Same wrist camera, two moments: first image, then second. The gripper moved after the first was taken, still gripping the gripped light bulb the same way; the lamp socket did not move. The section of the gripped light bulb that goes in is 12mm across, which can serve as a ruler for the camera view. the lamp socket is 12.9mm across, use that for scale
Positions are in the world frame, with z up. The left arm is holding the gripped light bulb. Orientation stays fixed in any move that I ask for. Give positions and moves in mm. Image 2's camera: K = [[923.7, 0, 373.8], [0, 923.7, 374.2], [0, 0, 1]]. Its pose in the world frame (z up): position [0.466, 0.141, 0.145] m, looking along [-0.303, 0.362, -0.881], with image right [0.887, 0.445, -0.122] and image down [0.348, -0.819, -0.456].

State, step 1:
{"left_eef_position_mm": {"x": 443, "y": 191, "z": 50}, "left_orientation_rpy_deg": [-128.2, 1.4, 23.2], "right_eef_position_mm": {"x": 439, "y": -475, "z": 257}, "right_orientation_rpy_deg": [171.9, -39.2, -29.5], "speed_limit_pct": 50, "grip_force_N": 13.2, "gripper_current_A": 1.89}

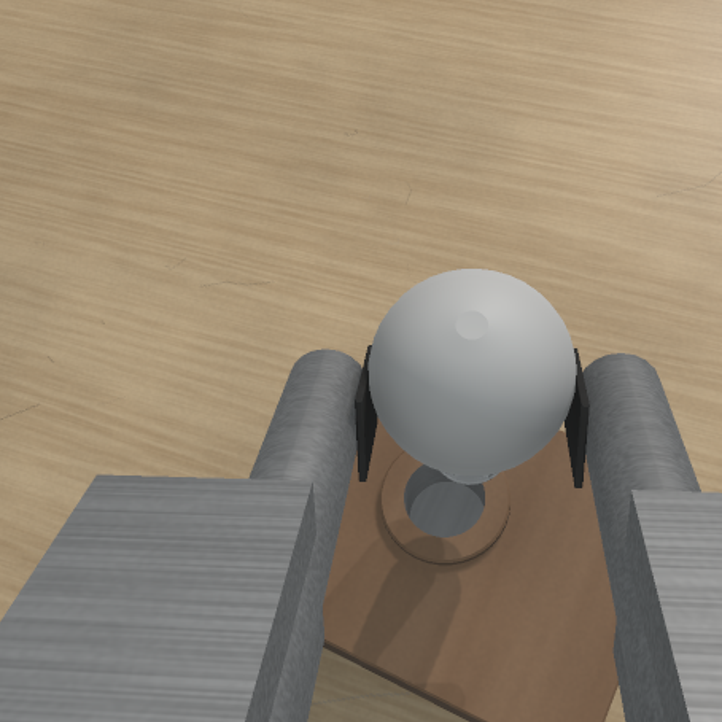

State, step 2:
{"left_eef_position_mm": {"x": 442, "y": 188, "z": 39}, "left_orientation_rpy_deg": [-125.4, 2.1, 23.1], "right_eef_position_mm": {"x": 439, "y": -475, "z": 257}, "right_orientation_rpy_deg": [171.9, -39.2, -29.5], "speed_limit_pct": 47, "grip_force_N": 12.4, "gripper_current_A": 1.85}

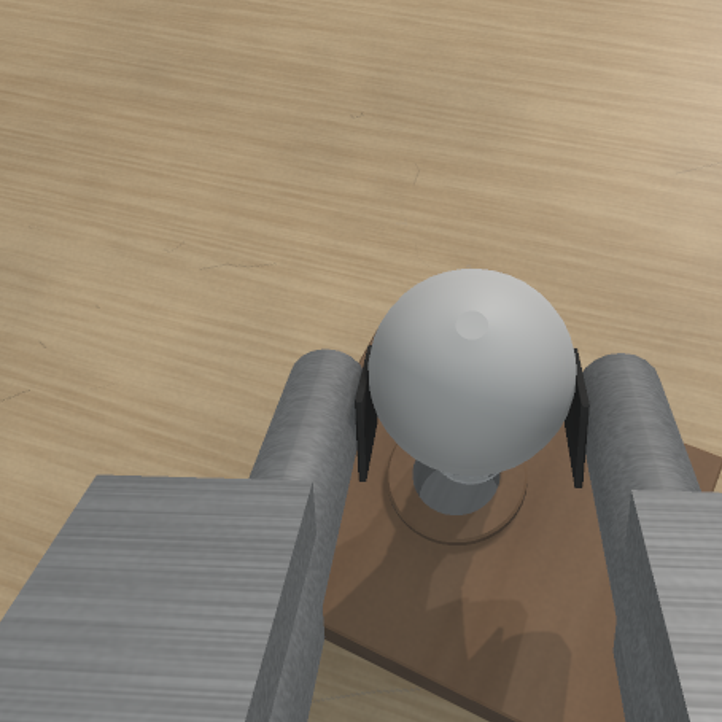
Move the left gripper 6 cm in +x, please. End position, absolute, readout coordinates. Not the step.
{"x": 502, "y": 188, "z": 39}
